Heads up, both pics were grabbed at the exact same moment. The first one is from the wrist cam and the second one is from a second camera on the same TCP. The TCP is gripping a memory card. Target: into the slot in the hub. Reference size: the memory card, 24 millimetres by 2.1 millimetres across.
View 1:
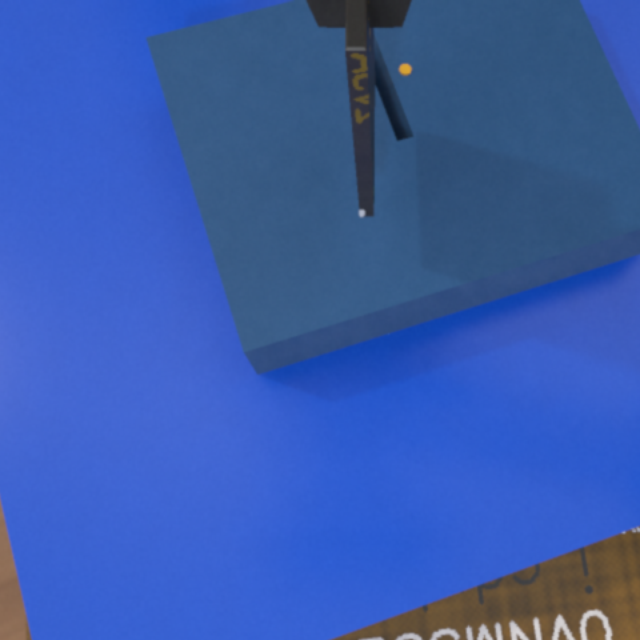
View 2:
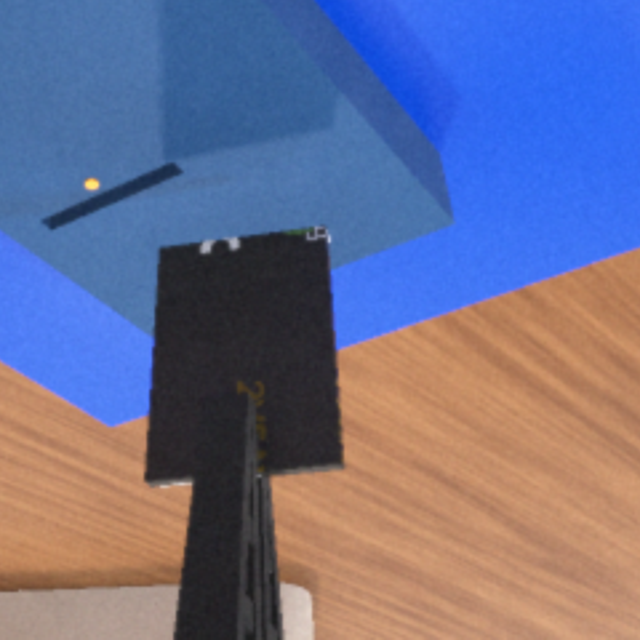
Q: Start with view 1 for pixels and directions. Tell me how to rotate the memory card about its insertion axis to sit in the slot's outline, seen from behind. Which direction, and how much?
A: Counterclockwise, 19.1 degrees
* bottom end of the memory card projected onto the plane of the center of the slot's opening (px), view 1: [367, 180]
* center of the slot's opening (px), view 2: [110, 197]
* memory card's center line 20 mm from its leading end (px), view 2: [243, 377]
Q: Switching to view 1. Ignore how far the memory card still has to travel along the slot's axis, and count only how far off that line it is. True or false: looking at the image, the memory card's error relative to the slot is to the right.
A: False
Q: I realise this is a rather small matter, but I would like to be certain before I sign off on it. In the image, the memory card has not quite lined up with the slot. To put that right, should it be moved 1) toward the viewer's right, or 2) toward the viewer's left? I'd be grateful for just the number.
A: 1
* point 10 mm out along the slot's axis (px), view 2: [105, 254]
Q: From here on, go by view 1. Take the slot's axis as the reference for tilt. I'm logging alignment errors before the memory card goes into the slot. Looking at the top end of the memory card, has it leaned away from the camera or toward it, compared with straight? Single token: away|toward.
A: away
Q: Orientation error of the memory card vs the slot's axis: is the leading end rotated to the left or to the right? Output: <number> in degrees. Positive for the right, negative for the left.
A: 2.7
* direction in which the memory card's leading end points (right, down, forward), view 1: [0.00, 0.25, 0.97]
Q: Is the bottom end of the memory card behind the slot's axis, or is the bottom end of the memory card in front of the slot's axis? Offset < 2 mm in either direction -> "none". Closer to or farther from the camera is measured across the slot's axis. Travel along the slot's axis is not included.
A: in front
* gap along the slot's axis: 10 mm
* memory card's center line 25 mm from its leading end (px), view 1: [360, 7]
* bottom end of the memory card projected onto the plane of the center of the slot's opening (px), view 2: [241, 184]
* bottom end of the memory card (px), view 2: [242, 239]
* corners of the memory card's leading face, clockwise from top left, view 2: [159, 246], [325, 224], [328, 232], [163, 254]
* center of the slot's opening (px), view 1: [381, 76]
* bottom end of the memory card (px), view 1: [367, 145]
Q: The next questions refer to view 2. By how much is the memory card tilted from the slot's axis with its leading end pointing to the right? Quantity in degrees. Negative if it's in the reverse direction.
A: 1.2
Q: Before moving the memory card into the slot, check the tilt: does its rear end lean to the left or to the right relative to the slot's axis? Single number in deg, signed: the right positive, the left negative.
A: -1.2
